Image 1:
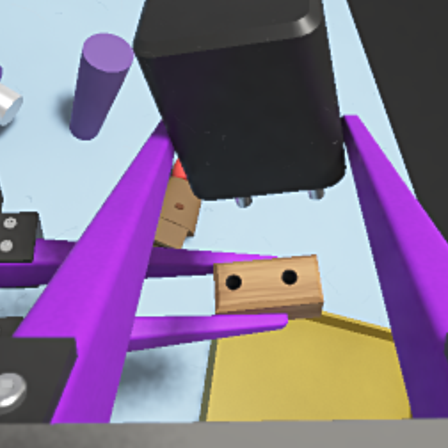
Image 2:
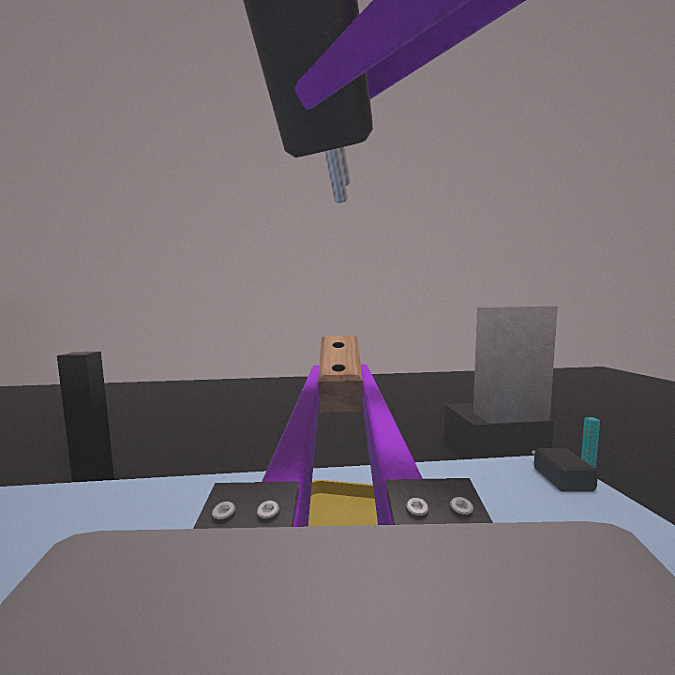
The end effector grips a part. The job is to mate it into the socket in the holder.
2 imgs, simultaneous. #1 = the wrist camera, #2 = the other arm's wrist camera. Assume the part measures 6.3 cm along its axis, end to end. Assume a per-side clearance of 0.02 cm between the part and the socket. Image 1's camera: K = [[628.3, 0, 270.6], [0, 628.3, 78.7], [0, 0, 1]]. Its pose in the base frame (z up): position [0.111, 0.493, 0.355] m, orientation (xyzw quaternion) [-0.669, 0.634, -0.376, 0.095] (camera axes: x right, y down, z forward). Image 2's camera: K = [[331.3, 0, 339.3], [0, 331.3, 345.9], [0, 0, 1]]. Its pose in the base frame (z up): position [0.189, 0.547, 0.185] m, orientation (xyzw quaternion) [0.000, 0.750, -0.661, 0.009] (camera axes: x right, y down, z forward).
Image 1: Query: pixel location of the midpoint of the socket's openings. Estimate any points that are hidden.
[261, 279]

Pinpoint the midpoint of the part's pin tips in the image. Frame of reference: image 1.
[280, 198]

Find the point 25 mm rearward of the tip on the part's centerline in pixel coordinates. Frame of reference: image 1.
[262, 132]

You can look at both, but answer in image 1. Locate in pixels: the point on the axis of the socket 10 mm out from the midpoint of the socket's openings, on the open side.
[261, 268]

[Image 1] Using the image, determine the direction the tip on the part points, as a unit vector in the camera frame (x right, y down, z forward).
[0.18, 0.74, 0.65]

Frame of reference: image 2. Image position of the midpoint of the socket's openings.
[338, 355]

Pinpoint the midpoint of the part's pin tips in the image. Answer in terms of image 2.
[343, 192]

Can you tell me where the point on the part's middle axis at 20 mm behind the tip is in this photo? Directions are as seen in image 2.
[330, 123]

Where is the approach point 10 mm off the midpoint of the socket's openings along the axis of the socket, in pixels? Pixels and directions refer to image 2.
[338, 334]

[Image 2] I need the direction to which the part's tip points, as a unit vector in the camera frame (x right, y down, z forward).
[0.21, 0.76, 0.62]

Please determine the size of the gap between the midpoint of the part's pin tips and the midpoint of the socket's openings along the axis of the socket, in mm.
61.9

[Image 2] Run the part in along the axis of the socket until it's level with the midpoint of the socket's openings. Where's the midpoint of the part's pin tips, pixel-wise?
[345, 350]

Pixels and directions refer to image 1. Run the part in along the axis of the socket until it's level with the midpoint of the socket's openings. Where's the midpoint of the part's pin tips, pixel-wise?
[274, 286]

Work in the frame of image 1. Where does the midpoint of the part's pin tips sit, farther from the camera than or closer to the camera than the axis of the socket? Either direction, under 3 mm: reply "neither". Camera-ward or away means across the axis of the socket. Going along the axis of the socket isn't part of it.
neither

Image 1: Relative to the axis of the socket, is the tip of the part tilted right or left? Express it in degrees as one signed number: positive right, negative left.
+12.1

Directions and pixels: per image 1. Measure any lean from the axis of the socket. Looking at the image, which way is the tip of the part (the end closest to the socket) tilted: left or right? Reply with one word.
right

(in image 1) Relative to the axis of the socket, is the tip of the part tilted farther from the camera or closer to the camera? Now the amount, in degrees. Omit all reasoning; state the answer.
9.7° closer

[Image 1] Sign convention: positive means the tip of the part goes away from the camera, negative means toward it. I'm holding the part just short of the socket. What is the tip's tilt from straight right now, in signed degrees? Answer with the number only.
-9.7

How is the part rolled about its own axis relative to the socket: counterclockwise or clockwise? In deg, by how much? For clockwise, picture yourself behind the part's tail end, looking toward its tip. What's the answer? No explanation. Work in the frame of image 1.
5.7° clockwise

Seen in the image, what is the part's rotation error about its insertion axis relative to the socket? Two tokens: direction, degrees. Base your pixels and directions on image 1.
clockwise 5.7
